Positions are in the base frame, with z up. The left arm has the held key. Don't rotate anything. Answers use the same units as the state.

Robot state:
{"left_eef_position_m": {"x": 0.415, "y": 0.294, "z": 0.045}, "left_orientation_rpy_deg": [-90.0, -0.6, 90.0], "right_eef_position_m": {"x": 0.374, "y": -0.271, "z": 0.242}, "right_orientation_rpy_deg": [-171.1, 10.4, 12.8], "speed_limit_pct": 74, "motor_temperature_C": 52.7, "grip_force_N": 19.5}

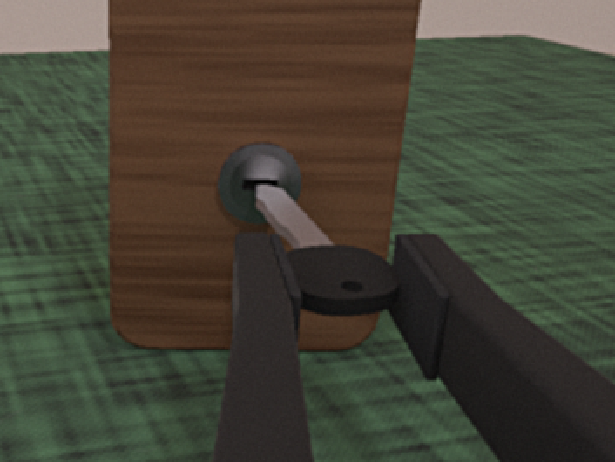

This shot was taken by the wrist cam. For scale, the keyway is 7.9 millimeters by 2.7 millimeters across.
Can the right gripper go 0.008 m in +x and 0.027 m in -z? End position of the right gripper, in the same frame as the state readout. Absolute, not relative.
{"x": 0.382, "y": -0.271, "z": 0.215}

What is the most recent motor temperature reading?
52.7 C
